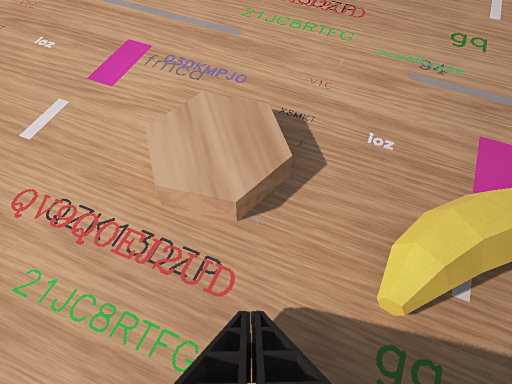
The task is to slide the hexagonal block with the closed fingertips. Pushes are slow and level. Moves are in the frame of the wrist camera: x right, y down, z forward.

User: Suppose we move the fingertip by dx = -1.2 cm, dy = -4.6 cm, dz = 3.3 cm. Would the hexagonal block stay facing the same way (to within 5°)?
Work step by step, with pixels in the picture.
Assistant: The push goes from (251, 329) to (223, 192).
In the picture, it goes mostly up.
The center of mass is at (217, 152).
The push's line passes through the center of mass.
Pushing up, through the center of mass, slides it with almost no turn.
Answer: Yes.

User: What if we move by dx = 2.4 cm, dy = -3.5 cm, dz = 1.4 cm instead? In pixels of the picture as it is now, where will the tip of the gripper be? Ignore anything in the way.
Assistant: (315, 221)
